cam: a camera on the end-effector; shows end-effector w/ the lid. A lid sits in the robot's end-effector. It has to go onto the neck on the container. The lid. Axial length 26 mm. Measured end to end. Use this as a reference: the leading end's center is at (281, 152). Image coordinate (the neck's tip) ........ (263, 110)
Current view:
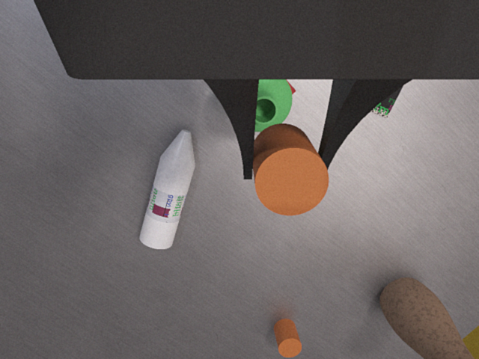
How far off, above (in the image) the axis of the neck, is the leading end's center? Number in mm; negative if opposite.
3.3
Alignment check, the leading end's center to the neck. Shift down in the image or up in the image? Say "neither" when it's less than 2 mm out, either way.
down
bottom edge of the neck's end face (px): (263, 125)
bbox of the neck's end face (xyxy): [249, 96, 278, 125]
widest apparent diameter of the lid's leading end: 61 px
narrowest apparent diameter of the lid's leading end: 56 px
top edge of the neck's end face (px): (264, 95)
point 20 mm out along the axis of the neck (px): (266, 118)
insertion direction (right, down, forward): [-0.01, -0.37, 0.93]
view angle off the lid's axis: 20.2 deg
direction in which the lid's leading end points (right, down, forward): [-0.01, -0.39, 0.92]
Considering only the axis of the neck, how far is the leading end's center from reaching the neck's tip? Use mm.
Unclear from nearly end-on: about 68 to 90 mm. A side view would settle it.
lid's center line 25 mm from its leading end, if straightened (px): (291, 180)
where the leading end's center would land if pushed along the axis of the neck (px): (262, 104)
